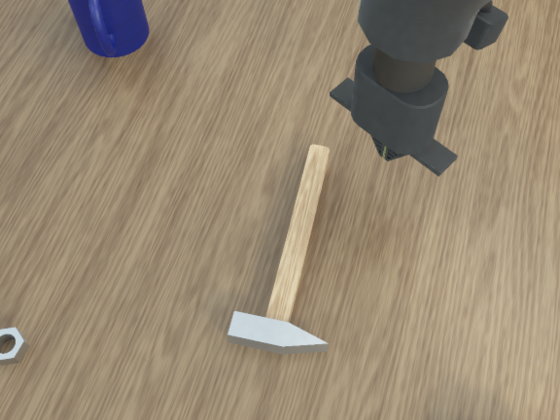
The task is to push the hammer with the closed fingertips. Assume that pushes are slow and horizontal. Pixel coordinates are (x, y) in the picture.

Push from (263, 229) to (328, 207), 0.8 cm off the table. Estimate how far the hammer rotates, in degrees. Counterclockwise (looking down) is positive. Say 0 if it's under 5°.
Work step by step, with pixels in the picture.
In the picture, it goes mostly right.
The center of mass is at (274, 320).
The push's line passes above the center of mass.
Pushing right, above the center of mass, turns it clockwise.
Answer: -17
